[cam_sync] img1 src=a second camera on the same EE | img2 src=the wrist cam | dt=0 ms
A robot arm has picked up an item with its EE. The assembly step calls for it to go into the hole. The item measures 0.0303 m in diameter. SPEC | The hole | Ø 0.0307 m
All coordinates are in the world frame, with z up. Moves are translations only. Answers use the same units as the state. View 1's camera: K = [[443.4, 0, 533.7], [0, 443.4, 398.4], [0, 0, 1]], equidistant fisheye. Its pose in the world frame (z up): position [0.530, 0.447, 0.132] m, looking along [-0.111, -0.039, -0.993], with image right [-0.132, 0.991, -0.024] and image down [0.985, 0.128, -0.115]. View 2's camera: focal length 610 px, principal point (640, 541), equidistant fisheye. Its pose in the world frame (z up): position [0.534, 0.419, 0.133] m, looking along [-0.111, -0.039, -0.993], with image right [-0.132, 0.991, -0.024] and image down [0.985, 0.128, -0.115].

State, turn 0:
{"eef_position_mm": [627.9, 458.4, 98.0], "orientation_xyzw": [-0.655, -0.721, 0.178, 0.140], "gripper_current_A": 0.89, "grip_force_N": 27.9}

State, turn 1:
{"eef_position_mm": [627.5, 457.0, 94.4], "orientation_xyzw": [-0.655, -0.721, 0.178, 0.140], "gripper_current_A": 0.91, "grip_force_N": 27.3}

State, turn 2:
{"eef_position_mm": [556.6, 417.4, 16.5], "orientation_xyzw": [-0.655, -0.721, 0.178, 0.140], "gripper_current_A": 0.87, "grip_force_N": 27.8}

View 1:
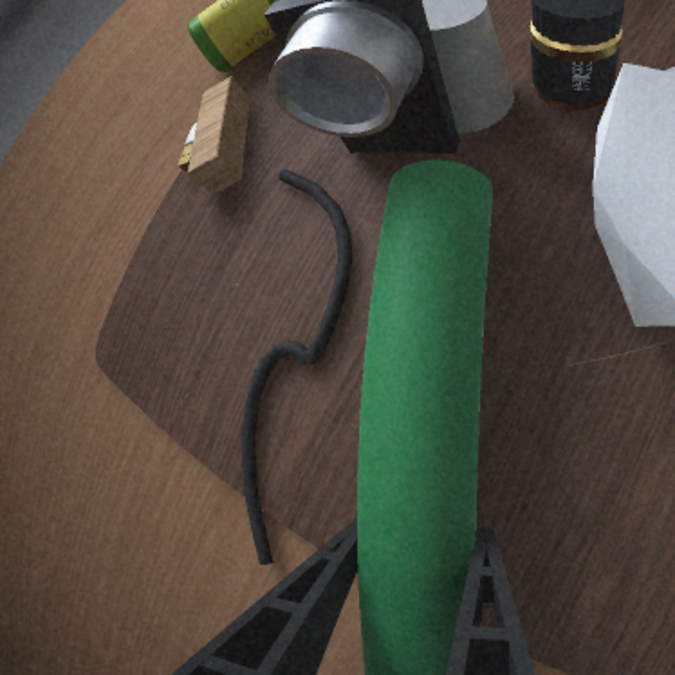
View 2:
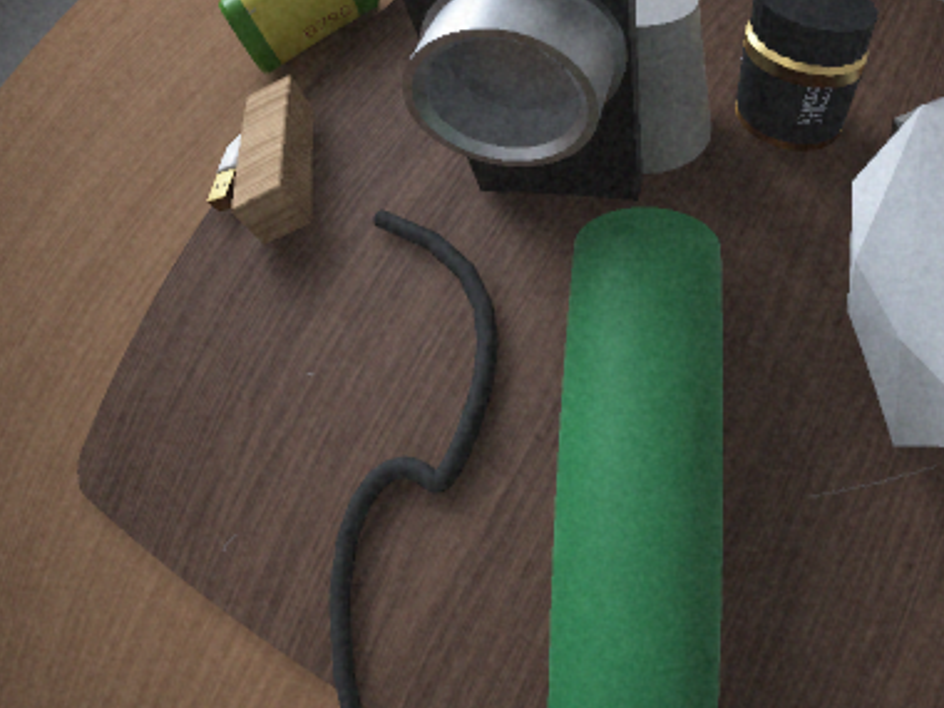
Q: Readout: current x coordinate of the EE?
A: 556.6

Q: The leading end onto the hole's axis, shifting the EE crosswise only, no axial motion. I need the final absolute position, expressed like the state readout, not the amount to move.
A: [555.7, 387.4, 44.3]

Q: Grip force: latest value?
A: 27.8 N
